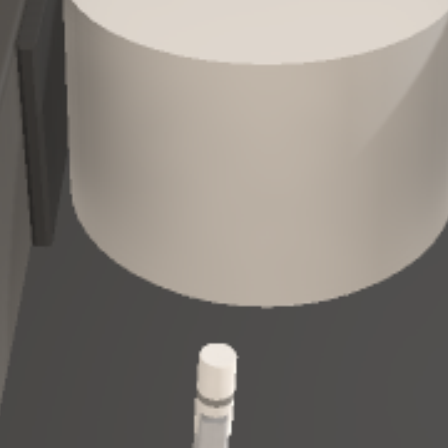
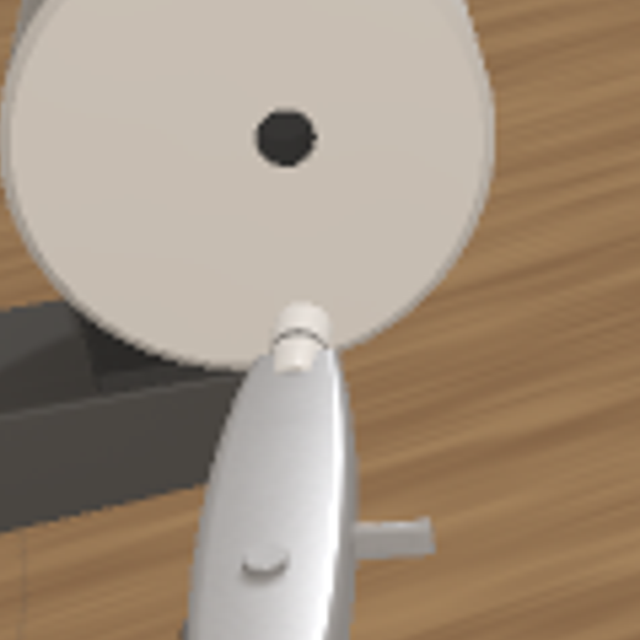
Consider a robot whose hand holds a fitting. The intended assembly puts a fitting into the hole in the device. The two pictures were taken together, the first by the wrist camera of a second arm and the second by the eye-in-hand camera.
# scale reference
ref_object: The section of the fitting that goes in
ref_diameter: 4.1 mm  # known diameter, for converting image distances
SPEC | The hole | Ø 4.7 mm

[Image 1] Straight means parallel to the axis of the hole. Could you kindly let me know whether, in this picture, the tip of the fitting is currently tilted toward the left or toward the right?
The tip is tilted toward the right.
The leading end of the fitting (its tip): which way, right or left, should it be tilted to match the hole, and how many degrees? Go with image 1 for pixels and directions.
Left, 4.2°
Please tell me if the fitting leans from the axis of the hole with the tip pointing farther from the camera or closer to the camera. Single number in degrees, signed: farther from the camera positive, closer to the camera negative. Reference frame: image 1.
+5.8
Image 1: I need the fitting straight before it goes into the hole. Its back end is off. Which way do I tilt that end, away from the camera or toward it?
Away from the camera.
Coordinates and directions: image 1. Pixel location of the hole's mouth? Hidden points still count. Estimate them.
[267, 159]
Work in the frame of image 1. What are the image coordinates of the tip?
[218, 354]
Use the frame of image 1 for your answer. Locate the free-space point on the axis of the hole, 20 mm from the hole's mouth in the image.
[266, 322]
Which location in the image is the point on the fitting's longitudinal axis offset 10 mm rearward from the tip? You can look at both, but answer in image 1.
[211, 437]
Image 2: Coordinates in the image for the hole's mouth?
[285, 138]
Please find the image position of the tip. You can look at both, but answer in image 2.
[302, 328]
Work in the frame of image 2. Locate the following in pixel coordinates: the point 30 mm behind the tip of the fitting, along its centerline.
[274, 573]
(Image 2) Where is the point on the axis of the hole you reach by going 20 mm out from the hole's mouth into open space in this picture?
[293, 237]
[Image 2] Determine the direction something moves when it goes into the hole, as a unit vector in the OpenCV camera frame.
[0.01, -0.41, 0.91]
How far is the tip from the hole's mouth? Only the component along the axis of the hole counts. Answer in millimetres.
24.0 mm
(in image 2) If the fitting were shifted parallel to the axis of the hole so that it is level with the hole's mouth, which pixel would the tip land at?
[292, 200]
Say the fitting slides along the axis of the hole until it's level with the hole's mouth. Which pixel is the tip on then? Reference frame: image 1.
[217, 160]
